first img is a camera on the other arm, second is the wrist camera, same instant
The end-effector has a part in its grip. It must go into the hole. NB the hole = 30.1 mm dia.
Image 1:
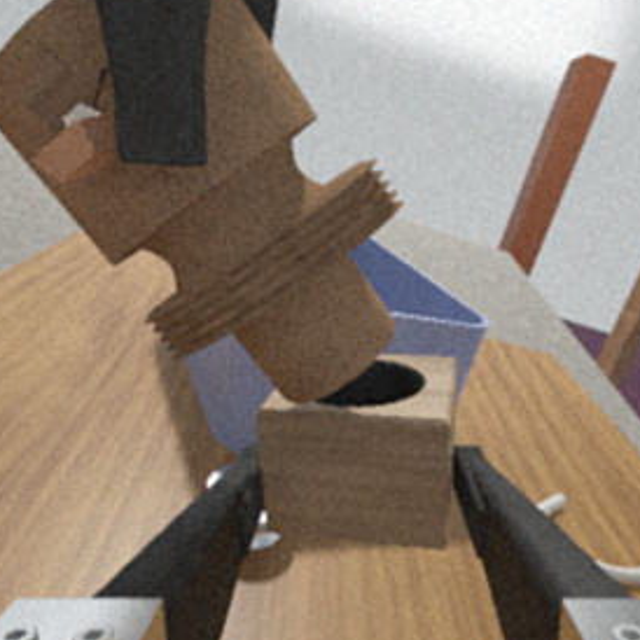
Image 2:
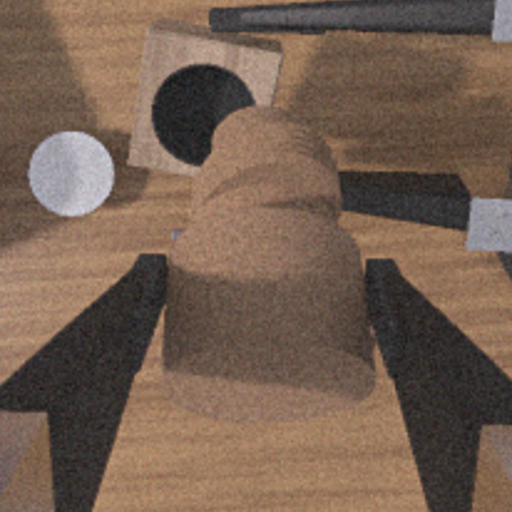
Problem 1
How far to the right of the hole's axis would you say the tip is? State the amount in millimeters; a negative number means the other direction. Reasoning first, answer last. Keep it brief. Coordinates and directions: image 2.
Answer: Tip at [261, 138], hole at [204, 116]
Gap along the axis ≈ 11.2 mm
Pushed straight in, it lands at [261, 129]
Its miss has a component of 56.9 px to the right
Scale that way ≈ 3.31 px/mm
Offset = 56.9 / 3.31 = 17.2 mm
Final answer: 17.2
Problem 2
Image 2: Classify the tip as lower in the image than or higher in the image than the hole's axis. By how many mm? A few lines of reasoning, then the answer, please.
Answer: Tip at [261, 138], hole at [204, 116]
Gap along the axis ≈ 11.2 mm
Pushed straight in, it lands at [261, 129]
Its miss has a component of 12.3 px toward the bottom of the picture
Scale that way ≈ 3.23 px/mm
Offset = 12.3 / 3.23 = 3.8 mm
Final answer: 3.8 mm lower
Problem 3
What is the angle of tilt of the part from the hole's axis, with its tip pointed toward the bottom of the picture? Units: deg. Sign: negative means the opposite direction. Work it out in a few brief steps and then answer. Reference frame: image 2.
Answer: Tip at [261, 138]
50 mm back along its center line: [265, 293]
If it were straight, that would be at [263, 199]
The difference has a component of 107.7 px toward the bottom of the picture
At about 4.0 px/mm, that's 107.7 / 4.0 = 26.9 mm
Its tail end leans asin(26.9 / 50) = 33° that way, so its tip points toward the top of the picture
Final answer: -33
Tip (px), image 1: [341, 362]
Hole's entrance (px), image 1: [360, 381]
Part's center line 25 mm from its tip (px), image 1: [269, 265]
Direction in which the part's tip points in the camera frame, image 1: [0.56, 0.76, 0.32]
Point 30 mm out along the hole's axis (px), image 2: [195, 143]
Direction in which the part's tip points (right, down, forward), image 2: [-0.01, -0.79, 0.61]
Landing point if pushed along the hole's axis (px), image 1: [343, 410]
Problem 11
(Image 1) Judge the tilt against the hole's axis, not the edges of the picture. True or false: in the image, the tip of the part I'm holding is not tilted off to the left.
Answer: True
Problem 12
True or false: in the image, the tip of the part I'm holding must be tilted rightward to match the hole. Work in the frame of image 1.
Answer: False
